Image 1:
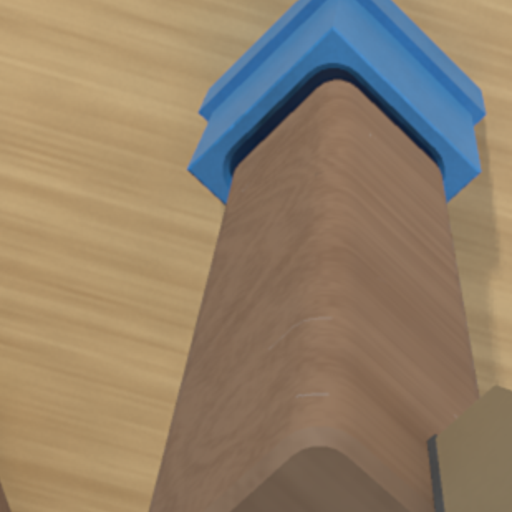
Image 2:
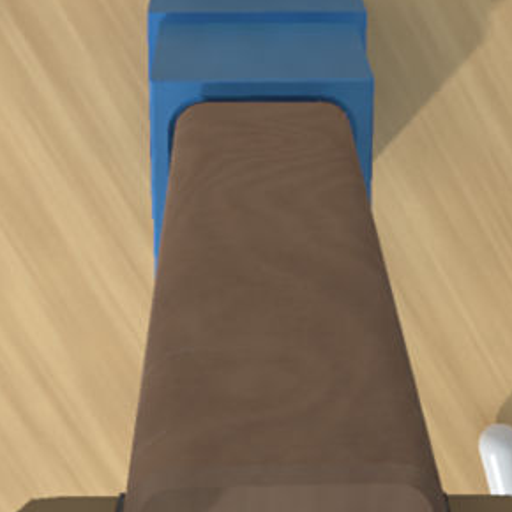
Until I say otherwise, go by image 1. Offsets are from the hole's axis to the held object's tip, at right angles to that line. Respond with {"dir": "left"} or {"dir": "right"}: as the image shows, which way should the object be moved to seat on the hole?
{"dir": "left"}
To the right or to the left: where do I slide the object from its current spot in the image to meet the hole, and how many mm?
To the left, 1 mm
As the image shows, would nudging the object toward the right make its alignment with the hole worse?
Yes
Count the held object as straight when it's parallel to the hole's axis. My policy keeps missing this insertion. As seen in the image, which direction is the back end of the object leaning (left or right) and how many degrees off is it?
Right, 2 degrees
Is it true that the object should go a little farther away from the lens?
No
